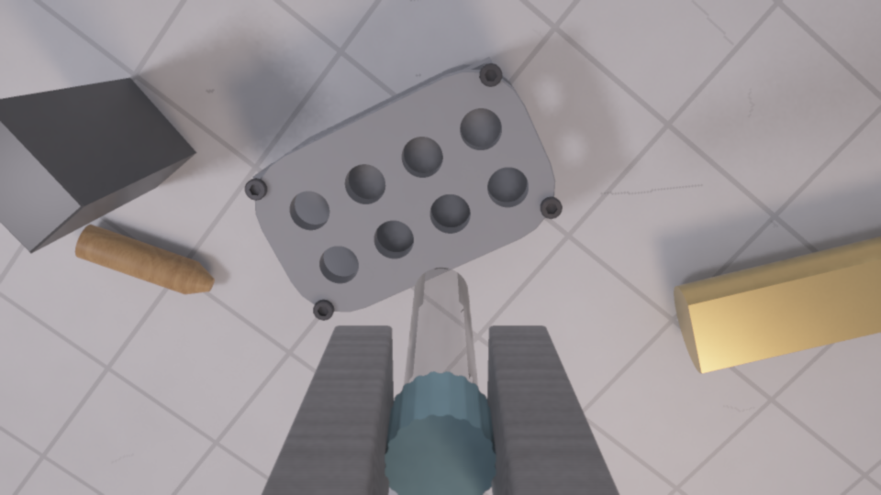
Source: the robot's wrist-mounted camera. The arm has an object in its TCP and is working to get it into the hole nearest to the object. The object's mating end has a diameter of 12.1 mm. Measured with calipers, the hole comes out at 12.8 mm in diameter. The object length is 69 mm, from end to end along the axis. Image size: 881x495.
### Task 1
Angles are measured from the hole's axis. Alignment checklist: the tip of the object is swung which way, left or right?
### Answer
left
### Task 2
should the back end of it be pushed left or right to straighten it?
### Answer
left
